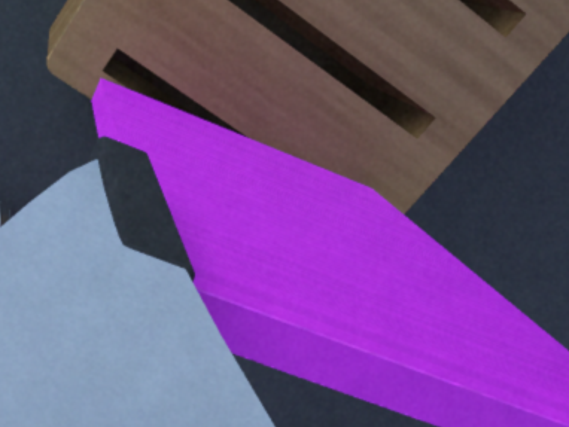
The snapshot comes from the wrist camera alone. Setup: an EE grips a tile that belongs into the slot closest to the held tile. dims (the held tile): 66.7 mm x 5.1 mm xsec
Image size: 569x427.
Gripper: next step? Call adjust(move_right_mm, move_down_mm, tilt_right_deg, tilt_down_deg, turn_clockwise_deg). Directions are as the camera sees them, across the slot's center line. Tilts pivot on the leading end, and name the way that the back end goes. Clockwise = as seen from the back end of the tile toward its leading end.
adjust(0.0, 0.0, 0, 0, 11)
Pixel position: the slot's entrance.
[233, 143]
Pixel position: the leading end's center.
[234, 145]
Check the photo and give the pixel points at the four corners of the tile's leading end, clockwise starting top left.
[100, 77], [371, 187], [359, 207], [91, 100]
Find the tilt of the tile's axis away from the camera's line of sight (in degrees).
20°
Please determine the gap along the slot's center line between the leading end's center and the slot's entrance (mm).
1.3 mm
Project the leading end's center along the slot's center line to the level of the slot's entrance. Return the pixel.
[233, 143]
